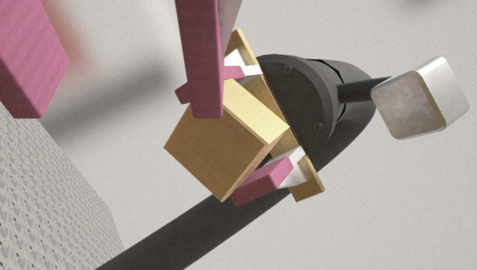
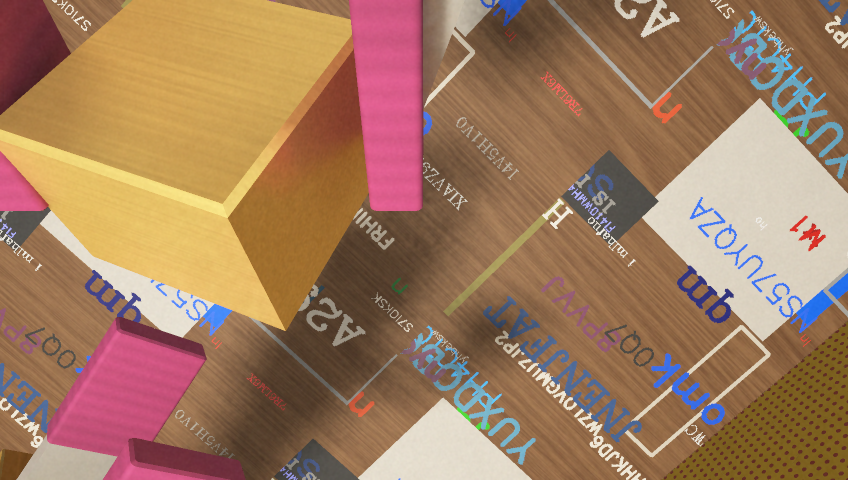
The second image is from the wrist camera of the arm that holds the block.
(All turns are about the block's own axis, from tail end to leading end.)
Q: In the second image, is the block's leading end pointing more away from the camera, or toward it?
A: Away
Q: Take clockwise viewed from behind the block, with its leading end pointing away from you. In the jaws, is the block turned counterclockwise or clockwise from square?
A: Clockwise
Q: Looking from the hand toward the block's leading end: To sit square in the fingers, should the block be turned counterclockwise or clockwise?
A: Counterclockwise
